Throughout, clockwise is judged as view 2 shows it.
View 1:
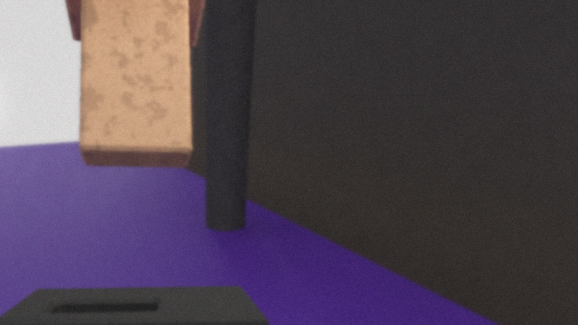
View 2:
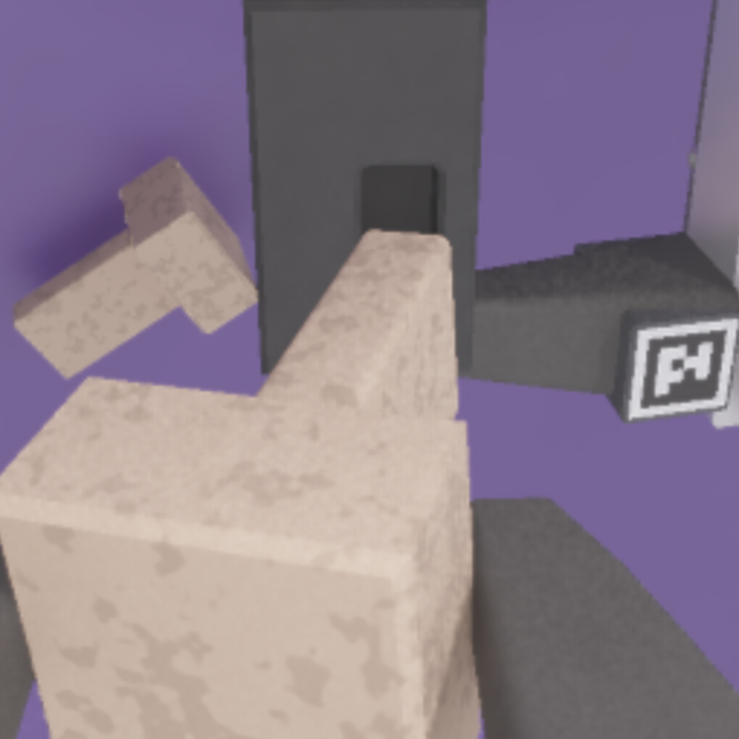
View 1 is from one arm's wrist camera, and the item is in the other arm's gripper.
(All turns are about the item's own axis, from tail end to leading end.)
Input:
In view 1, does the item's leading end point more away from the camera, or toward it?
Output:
toward
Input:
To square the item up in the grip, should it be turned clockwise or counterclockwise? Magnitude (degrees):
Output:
clockwise, 4°
